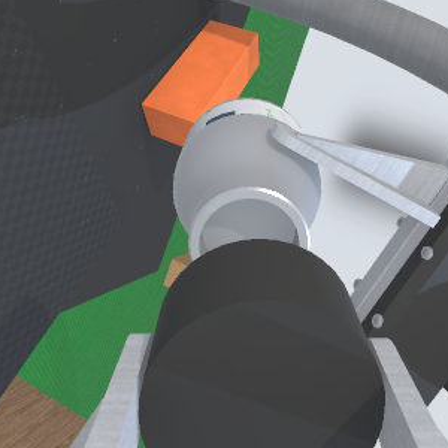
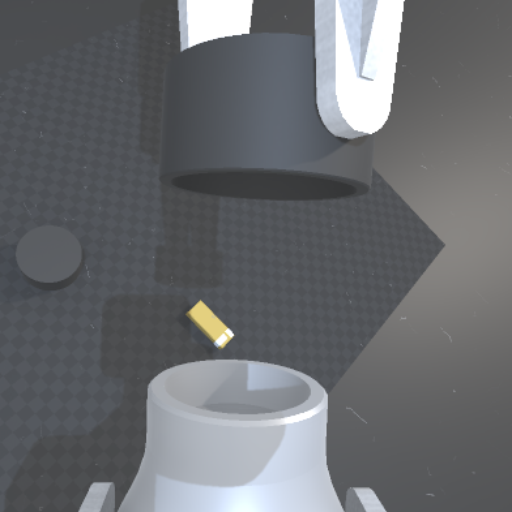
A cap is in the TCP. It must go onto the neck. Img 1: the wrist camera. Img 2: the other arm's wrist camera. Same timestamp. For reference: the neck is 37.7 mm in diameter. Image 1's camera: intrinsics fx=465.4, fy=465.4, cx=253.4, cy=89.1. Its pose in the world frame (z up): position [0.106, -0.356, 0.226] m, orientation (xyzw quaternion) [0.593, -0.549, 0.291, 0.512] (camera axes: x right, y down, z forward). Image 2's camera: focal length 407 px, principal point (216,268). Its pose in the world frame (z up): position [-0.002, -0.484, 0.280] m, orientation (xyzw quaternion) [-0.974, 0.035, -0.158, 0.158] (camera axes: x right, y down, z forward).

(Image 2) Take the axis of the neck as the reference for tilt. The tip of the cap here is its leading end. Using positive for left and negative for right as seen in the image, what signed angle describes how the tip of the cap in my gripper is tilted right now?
2°
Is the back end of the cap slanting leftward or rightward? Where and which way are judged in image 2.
It slants rightward.
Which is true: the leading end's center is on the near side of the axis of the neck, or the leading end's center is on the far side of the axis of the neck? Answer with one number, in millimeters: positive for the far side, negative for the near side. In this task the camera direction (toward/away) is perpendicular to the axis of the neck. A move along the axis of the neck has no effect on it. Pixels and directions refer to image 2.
1.6
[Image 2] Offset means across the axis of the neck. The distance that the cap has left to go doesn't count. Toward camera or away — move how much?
1.6 mm toward the camera.
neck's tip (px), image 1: (249,245)
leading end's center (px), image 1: (256,329)
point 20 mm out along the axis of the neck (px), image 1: (250,285)
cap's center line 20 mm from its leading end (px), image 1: (262,406)
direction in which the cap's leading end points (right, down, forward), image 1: [-0.05, -0.18, 0.98]
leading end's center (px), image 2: (261,188)
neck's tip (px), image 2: (236,383)
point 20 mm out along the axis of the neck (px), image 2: (240,291)
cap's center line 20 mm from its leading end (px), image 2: (268,91)
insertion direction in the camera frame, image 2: [-0.03, 1.00, 0.06]
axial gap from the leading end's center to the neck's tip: 41.7 mm
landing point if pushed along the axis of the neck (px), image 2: (254,382)
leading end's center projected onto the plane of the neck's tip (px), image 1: (252,233)
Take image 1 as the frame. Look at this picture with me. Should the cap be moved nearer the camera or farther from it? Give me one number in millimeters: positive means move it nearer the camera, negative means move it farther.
-4.0 mm
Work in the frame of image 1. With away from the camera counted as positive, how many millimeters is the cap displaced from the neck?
-4.0 mm
